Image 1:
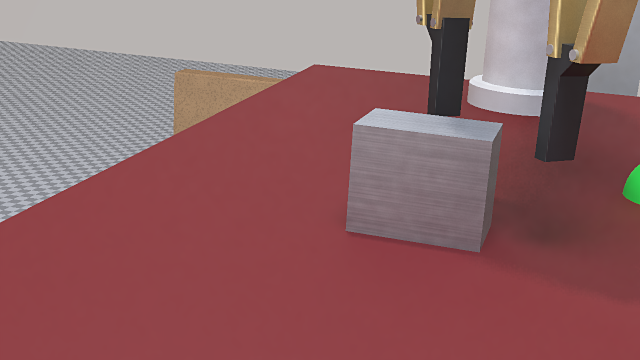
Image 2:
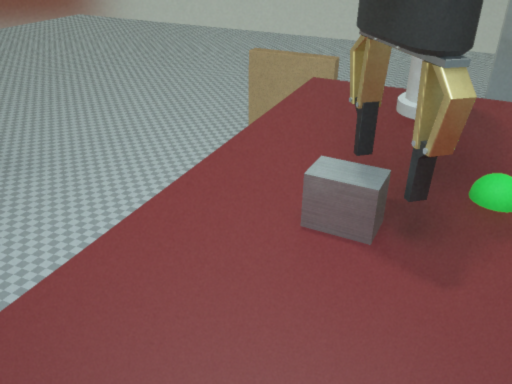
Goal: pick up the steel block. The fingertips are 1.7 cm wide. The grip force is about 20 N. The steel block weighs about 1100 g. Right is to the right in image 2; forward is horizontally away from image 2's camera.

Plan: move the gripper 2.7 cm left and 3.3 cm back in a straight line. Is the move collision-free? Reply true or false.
false
